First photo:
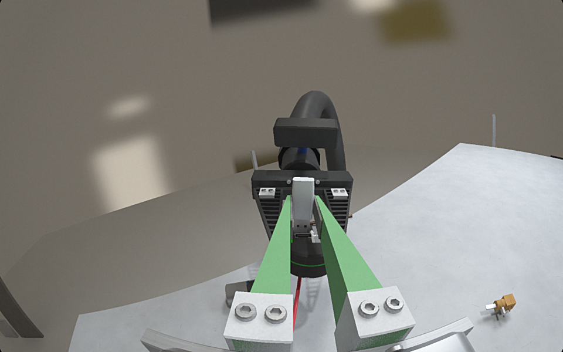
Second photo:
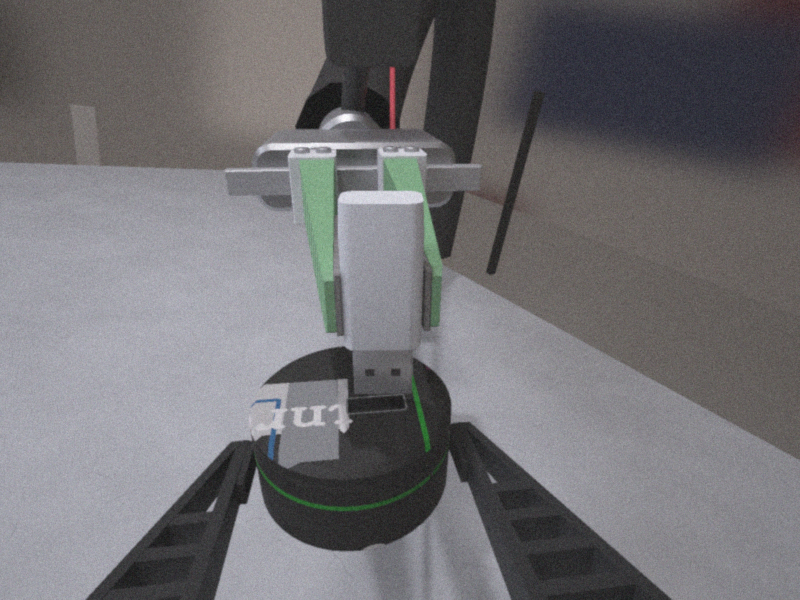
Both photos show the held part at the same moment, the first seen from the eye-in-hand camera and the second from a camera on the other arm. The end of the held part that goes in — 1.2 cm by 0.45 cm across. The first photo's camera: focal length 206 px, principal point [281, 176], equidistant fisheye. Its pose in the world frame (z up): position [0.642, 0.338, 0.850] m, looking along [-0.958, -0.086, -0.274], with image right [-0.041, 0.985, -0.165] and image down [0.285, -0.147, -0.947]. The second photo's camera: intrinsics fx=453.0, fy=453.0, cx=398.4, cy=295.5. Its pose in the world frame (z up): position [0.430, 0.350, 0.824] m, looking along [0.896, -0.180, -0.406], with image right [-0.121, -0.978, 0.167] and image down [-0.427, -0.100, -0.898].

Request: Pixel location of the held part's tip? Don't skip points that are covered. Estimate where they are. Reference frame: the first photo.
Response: [301, 231]
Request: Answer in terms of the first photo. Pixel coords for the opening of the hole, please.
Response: [303, 235]
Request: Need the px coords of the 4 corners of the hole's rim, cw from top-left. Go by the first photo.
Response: [295, 233], [311, 233], [311, 237], [295, 237]
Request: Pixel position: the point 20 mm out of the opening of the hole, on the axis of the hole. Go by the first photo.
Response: [304, 212]
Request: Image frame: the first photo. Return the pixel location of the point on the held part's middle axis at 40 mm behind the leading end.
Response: [303, 180]
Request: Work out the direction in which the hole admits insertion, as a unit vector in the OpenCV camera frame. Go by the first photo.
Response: [0.00, 0.96, 0.28]
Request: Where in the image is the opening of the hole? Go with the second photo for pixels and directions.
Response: [376, 404]
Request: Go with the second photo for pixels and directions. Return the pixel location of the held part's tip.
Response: [383, 387]
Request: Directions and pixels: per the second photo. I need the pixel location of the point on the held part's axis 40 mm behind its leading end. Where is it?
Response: [381, 202]
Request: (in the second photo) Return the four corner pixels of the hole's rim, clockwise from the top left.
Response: [347, 399], [402, 395], [405, 409], [348, 413]
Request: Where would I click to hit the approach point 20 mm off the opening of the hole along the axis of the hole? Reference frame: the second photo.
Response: [374, 323]
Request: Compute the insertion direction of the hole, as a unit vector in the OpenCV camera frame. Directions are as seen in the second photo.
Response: [0.00, 0.90, 0.44]
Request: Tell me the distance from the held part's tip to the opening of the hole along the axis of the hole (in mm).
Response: 4.0 mm
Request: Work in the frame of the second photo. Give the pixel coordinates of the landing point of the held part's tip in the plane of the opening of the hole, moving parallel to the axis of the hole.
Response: [383, 402]
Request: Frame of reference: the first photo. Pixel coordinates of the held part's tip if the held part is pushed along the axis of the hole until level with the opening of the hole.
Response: [301, 235]
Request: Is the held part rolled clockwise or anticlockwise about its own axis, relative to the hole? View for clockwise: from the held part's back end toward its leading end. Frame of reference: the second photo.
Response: Clockwise
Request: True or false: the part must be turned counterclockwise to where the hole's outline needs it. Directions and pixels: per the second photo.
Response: True
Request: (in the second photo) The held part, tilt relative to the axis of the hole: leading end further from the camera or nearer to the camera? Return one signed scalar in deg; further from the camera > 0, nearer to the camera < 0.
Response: +1
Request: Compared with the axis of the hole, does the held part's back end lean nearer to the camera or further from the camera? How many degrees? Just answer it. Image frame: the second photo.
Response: Nearer, 1°
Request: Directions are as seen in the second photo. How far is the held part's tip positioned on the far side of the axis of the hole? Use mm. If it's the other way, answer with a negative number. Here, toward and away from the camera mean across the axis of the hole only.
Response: +0.4
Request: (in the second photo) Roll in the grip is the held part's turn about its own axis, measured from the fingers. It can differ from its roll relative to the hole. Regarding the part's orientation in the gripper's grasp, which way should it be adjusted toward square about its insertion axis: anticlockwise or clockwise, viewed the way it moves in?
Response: Anticlockwise
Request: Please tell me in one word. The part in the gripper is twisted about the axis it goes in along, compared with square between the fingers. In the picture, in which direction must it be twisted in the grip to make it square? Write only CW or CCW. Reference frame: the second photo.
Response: CCW
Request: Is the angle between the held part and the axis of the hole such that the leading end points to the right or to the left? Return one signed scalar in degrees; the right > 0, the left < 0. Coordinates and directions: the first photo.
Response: 0
